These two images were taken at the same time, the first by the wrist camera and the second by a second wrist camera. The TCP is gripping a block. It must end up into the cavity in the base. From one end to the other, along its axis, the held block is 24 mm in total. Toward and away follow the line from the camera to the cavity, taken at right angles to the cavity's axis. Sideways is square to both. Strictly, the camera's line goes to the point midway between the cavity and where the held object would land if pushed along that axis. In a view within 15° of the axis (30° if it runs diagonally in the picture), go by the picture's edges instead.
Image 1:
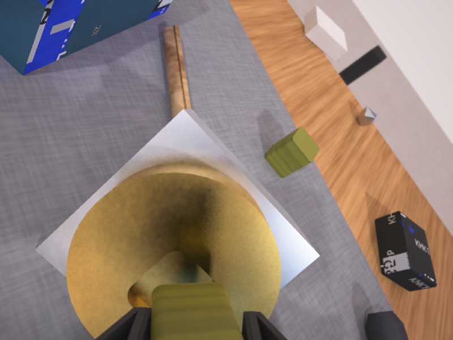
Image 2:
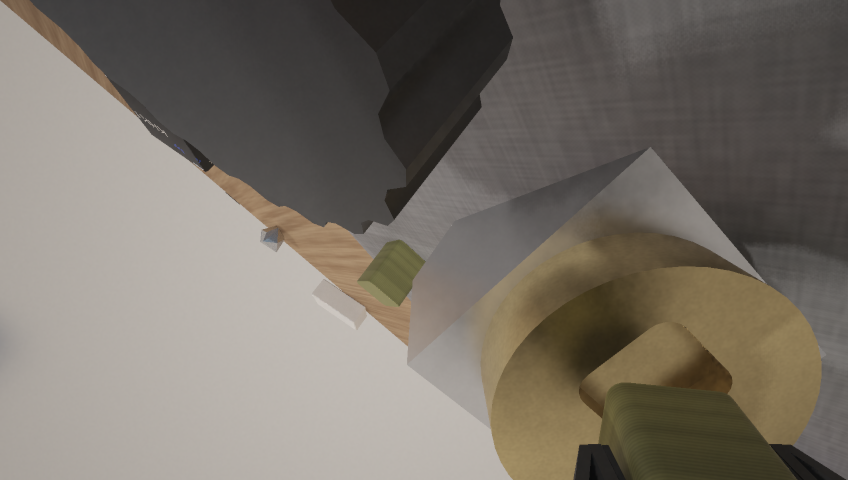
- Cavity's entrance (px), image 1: (176, 296)
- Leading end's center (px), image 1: (187, 315)
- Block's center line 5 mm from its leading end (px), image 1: (190, 328)
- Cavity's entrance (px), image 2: (655, 387)
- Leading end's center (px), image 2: (661, 435)
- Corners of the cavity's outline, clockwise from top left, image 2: (568, 389), (671, 312), (742, 385), (641, 452)
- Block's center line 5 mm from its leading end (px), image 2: (672, 459)
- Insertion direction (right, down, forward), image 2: [0.00, -0.37, 0.93]
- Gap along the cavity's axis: 10.1 mm
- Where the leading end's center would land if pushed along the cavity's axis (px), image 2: (632, 392)
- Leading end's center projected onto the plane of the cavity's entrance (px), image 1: (190, 293)
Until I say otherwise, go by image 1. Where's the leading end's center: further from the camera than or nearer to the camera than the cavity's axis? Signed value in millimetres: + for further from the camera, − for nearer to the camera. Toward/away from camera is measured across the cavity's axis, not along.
-1.4
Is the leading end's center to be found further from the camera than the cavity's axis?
No
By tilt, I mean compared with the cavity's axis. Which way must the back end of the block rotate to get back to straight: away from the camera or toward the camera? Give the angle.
Toward the camera, 3°
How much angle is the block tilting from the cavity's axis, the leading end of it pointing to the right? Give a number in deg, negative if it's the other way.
-10
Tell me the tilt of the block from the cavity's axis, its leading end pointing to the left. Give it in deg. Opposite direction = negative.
10
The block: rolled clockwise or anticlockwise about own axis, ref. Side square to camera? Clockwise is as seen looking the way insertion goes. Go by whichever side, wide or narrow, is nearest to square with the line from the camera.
Clockwise
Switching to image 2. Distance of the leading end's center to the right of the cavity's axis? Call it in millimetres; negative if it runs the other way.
-3.7
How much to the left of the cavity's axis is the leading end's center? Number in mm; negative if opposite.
3.7
